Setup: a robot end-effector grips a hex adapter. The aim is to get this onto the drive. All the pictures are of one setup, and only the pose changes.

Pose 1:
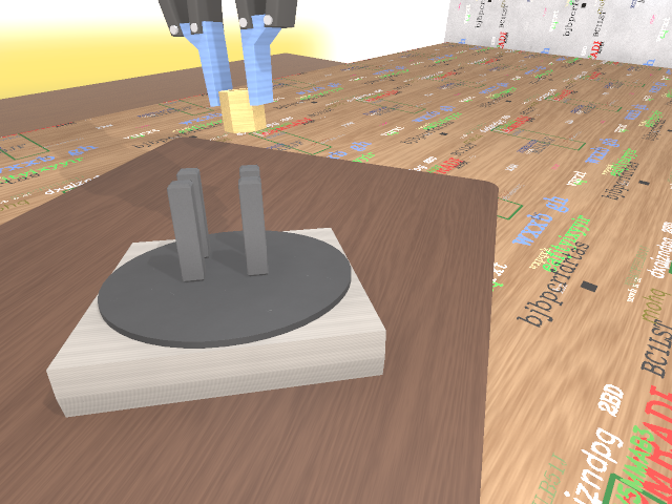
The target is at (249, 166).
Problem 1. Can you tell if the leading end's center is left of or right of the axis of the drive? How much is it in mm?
0.0 mm
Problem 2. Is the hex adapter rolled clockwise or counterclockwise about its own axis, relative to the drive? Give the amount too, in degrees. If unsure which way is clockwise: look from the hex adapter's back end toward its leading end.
3 degrees clockwise
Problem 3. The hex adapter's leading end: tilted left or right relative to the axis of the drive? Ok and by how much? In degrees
3 degrees right
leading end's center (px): (245, 129)

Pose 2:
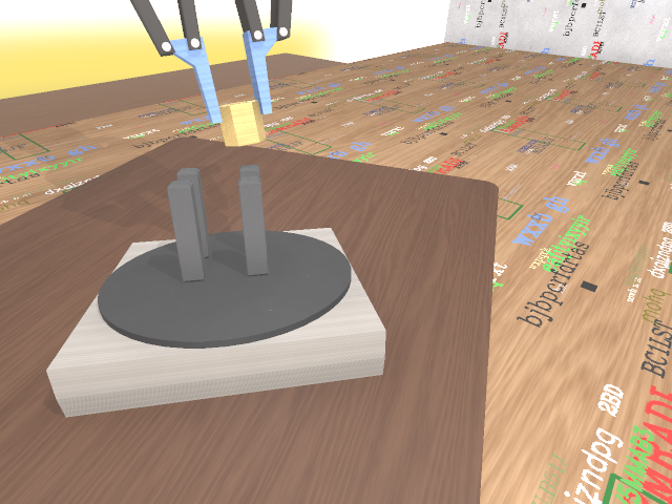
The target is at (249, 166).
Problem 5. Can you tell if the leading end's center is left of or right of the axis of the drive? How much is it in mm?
0.4 mm left
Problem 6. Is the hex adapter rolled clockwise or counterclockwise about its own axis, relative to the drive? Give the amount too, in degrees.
10 degrees counterclockwise
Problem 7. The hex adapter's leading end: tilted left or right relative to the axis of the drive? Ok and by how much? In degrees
7 degrees right
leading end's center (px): (246, 142)

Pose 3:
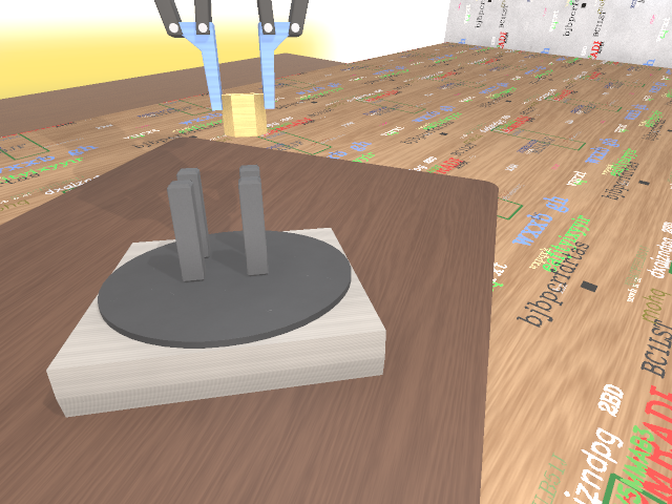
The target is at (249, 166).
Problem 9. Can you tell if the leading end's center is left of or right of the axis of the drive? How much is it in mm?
0.0 mm
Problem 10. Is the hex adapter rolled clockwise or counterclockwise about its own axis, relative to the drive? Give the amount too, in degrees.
0 degrees
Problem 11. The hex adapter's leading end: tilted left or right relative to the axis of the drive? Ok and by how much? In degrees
0 degrees
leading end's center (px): (246, 134)

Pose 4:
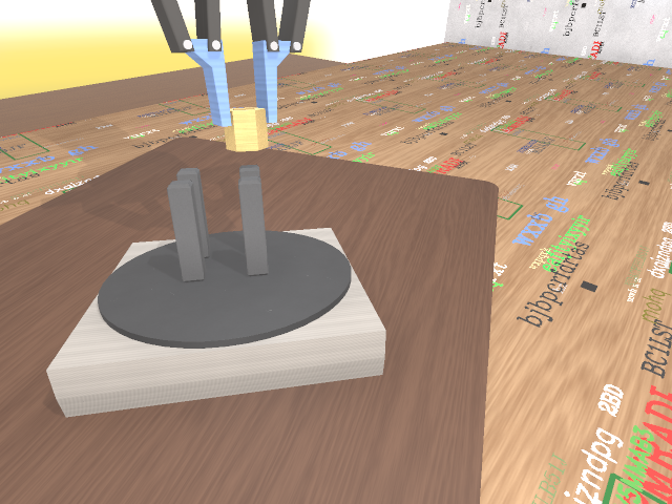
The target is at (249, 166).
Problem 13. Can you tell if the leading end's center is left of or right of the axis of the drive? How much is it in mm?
0.1 mm right
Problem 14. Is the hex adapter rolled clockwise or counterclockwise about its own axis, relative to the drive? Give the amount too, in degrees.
0 degrees
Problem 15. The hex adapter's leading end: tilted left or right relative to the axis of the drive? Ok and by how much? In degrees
0 degrees
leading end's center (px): (247, 148)

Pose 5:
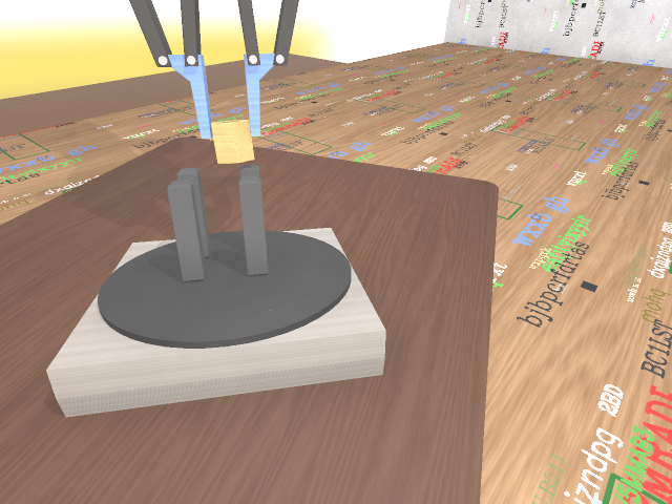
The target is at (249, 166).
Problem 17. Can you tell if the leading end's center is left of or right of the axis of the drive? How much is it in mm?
8.0 mm left
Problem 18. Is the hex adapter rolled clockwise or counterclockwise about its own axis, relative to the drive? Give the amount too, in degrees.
25 degrees clockwise
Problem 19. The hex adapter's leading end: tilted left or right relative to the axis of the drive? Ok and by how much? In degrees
3 degrees right
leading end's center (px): (235, 160)

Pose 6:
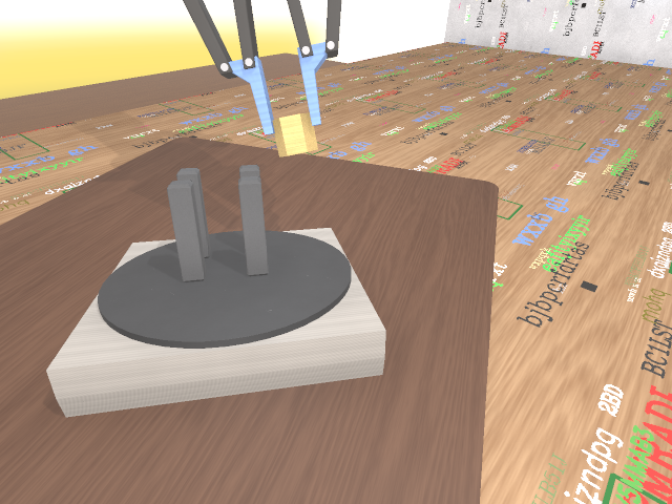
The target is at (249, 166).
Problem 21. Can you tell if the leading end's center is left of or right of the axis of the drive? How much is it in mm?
32.5 mm right
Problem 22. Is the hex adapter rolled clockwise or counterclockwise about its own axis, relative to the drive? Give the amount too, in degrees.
9 degrees clockwise
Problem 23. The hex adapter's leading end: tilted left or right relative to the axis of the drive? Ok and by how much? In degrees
9 degrees right
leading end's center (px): (298, 153)

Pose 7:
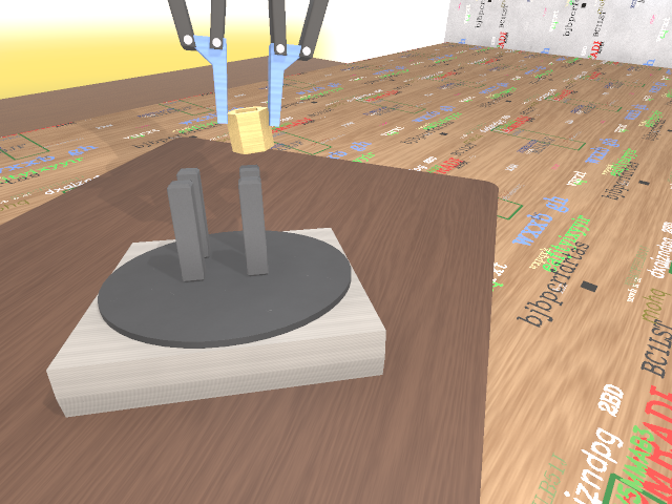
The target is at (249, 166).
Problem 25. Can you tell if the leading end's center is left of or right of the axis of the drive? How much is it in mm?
3.8 mm right
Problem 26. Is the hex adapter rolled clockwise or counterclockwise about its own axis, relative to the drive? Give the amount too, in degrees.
2 degrees counterclockwise
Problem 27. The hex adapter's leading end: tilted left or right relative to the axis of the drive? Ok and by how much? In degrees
6 degrees right
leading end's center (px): (253, 148)

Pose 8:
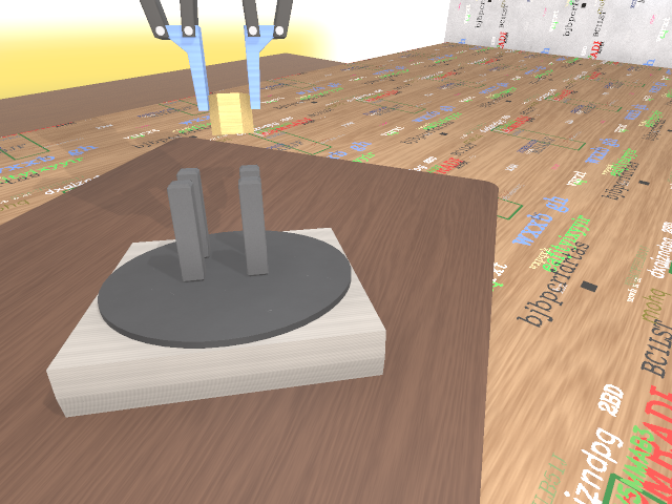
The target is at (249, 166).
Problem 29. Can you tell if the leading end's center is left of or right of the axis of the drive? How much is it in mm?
7.9 mm left
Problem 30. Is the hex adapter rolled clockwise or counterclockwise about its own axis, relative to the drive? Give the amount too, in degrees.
0 degrees
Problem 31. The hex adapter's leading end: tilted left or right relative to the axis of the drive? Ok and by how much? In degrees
1 degree right
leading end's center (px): (233, 134)
